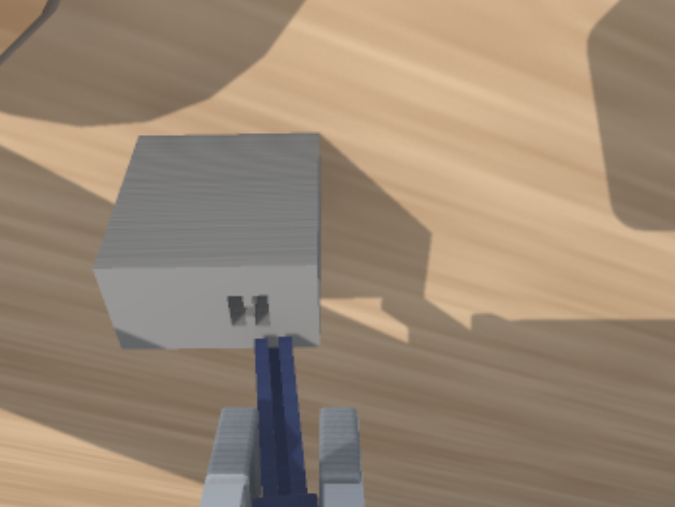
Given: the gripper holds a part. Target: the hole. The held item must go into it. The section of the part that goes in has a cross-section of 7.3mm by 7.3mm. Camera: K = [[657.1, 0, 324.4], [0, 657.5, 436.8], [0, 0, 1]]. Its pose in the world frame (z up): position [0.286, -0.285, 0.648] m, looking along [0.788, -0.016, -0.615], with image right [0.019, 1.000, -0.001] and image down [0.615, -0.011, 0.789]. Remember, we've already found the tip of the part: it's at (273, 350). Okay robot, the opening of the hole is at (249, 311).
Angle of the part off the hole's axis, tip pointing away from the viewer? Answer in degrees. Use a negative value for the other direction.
1

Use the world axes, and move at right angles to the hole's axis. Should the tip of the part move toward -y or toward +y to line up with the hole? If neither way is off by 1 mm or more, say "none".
-y

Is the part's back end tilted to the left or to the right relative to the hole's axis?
right

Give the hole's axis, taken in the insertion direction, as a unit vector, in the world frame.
[0.00, 0.00, -1.00]

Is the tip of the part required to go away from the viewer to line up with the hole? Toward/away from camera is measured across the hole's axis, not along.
no

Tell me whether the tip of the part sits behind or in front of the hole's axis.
behind

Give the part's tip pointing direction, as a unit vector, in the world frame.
[0.00, -0.10, -0.99]
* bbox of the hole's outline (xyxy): [227, 295, 270, 326]
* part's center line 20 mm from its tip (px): (279, 427)
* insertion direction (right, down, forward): [0.00, -0.79, 0.61]
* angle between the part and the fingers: 17°
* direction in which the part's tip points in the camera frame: [-0.10, -0.78, 0.61]
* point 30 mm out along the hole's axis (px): (236, 434)
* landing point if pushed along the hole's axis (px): (274, 343)
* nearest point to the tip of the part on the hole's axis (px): (248, 318)
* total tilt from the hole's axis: 6°
